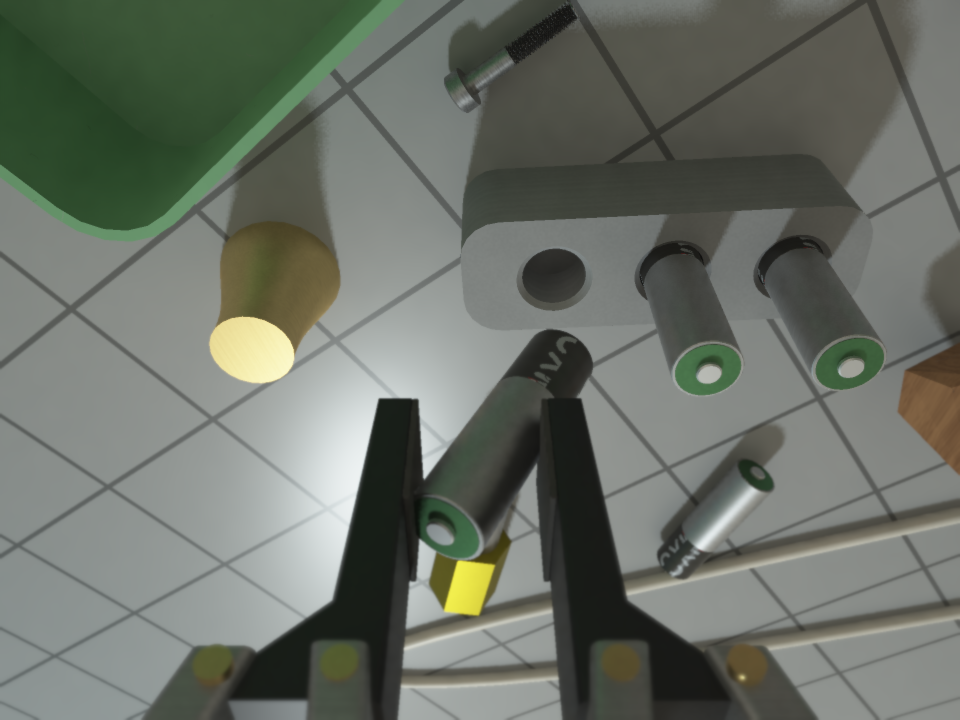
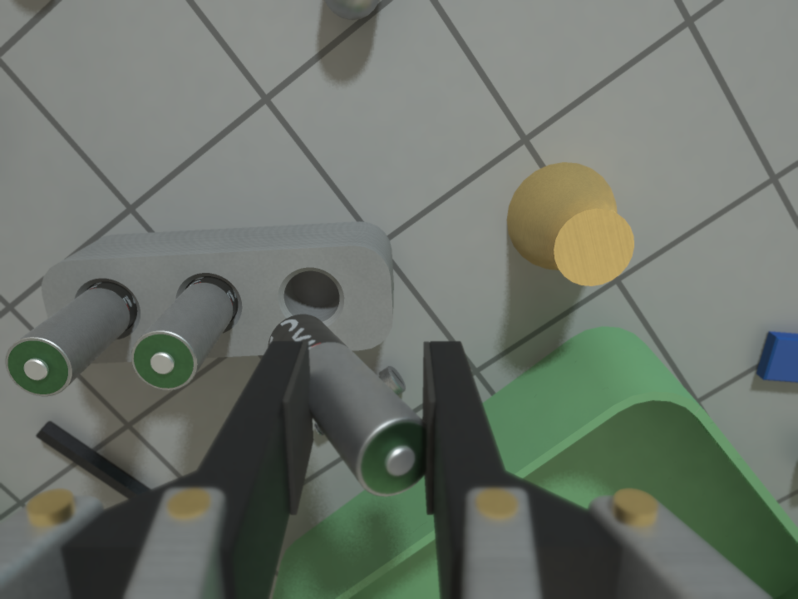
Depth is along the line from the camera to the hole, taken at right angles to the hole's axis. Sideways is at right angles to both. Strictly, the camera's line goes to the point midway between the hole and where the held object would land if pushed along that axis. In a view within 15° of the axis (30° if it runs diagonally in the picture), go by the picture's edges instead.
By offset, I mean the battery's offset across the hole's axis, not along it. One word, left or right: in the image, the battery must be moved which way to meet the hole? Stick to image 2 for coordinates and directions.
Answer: left

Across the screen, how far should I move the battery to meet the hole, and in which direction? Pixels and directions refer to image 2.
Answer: 1 mm to the left

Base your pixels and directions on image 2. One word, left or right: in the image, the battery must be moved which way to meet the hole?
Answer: left

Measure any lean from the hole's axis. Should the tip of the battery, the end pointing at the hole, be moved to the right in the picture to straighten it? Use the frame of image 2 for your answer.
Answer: Yes
